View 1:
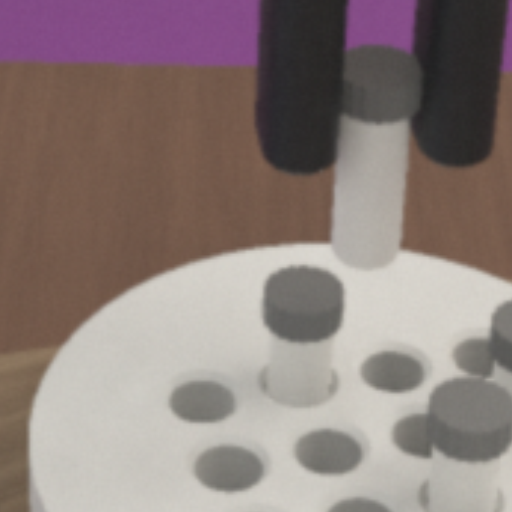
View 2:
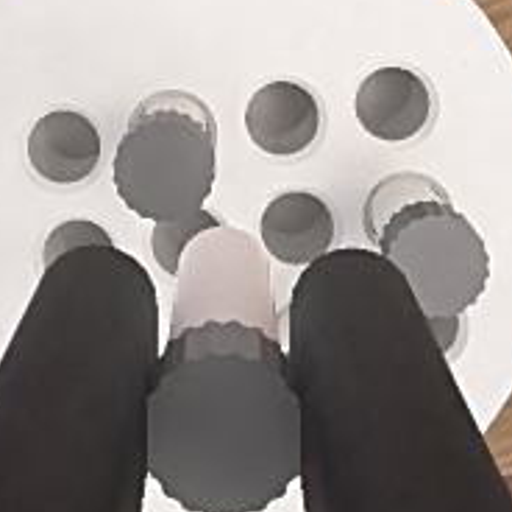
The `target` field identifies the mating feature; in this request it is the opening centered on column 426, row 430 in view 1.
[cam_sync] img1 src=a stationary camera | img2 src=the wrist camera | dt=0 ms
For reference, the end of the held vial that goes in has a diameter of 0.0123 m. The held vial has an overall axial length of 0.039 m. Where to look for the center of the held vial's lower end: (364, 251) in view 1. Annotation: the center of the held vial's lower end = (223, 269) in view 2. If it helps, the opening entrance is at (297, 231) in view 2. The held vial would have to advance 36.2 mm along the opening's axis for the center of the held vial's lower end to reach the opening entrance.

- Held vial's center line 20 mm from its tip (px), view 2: (223, 340)
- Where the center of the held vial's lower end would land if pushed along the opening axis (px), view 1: (352, 408)
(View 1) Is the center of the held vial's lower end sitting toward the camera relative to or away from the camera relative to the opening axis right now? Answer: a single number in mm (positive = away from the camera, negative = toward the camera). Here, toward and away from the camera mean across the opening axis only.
+4.1
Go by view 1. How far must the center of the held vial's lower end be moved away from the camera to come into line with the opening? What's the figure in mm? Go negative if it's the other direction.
-4.1
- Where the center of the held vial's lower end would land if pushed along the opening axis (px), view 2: (224, 187)
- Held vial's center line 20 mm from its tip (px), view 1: (372, 158)
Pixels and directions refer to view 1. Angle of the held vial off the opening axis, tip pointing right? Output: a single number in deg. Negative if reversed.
0.0
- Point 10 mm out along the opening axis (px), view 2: (302, 252)
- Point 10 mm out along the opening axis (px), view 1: (430, 388)
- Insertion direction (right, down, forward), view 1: [-0.04, 0.85, 0.52]
